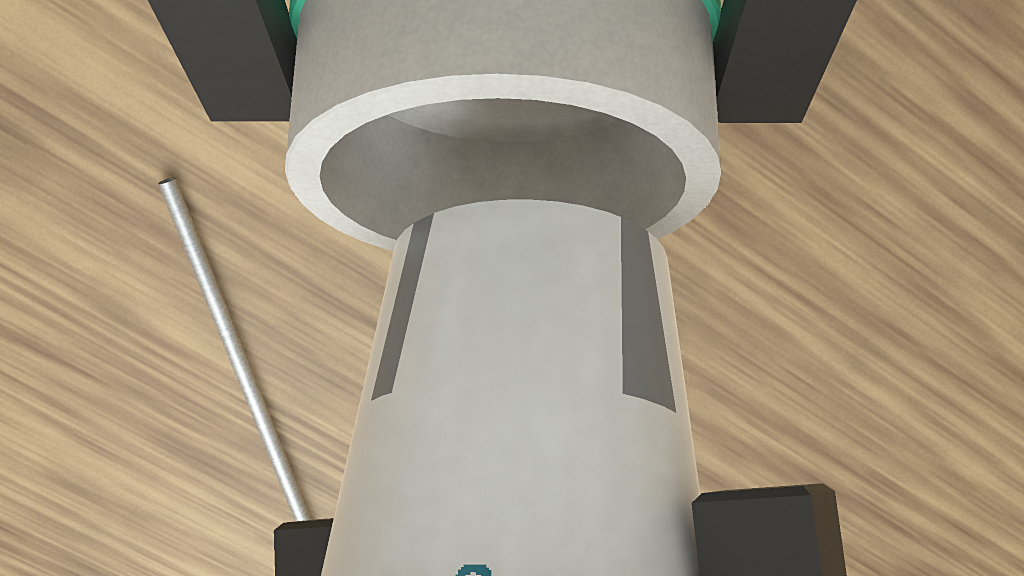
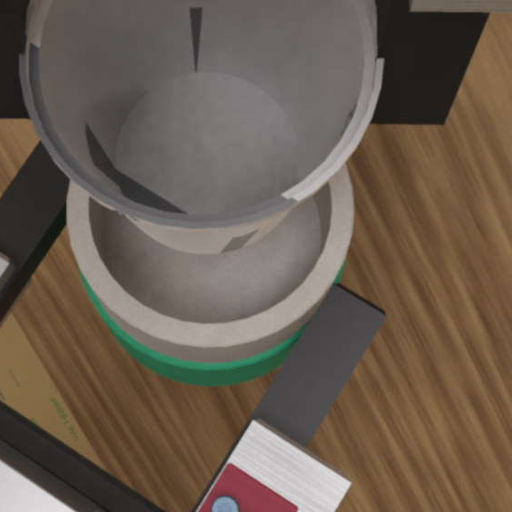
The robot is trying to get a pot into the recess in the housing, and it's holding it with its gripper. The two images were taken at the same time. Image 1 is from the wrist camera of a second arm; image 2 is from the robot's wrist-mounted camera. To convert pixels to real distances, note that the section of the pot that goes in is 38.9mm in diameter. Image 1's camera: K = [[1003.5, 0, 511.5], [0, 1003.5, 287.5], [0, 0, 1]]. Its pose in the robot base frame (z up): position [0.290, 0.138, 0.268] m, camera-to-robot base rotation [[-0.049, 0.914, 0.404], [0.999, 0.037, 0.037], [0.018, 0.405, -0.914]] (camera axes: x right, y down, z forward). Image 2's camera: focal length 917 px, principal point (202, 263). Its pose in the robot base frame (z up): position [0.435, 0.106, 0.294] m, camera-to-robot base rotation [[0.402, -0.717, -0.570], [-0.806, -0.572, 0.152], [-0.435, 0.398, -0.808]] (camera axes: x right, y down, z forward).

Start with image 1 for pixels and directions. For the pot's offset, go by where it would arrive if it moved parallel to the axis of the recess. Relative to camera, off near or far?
Far
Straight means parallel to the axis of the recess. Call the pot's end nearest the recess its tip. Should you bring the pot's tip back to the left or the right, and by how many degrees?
The left, 2°
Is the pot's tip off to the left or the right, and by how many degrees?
The right, 2°
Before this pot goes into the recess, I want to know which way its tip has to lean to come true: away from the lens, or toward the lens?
Toward the lens
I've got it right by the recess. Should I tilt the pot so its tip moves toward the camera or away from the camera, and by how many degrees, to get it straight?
Tip toward the camera, 3°
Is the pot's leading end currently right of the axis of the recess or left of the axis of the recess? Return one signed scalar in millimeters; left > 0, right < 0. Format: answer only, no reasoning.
-4
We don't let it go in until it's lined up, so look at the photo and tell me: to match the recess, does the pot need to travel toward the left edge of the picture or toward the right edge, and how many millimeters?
Toward the left edge, 4 mm
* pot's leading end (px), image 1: (530, 263)
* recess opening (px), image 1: (503, 190)
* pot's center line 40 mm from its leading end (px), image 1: (518, 549)
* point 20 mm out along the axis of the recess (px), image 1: (500, 326)
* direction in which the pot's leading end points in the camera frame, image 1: [0.04, -0.92, 0.39]
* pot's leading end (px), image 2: (206, 160)
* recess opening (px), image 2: (209, 204)
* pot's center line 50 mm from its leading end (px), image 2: (201, 59)
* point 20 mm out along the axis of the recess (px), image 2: (209, 170)
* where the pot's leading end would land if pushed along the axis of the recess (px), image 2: (207, 175)
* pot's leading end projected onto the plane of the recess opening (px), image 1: (530, 205)
